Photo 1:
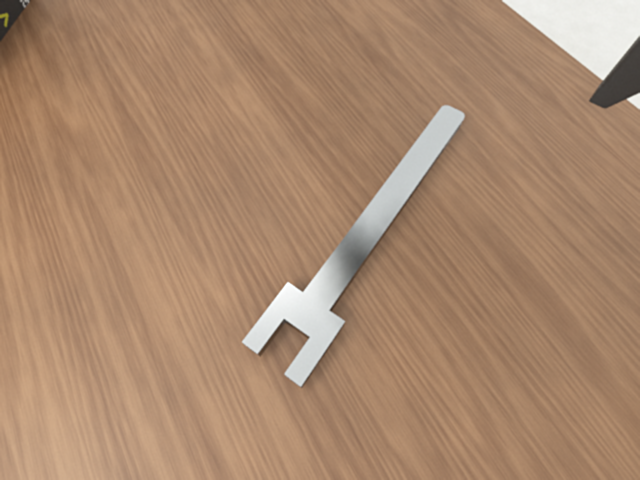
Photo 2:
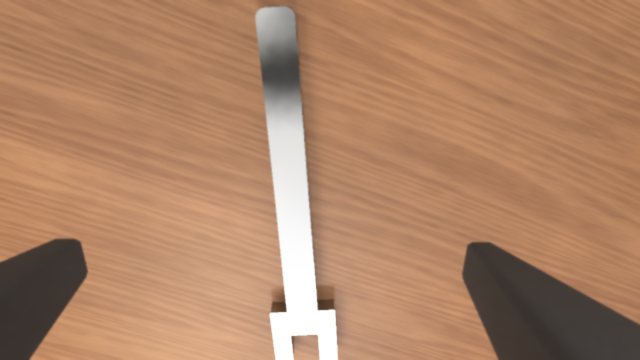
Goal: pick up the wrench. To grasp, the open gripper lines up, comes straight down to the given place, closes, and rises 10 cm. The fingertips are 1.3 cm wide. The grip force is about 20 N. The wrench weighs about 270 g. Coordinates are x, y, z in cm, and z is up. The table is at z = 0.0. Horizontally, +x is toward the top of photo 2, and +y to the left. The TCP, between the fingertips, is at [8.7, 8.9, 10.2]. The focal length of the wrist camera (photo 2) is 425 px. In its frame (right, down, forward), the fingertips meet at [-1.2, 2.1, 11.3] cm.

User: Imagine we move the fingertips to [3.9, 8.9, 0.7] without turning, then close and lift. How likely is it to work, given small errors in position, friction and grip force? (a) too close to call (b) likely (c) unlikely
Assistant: a

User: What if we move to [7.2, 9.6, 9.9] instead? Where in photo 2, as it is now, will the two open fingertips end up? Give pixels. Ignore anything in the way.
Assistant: [75, 296] and [428, 299]
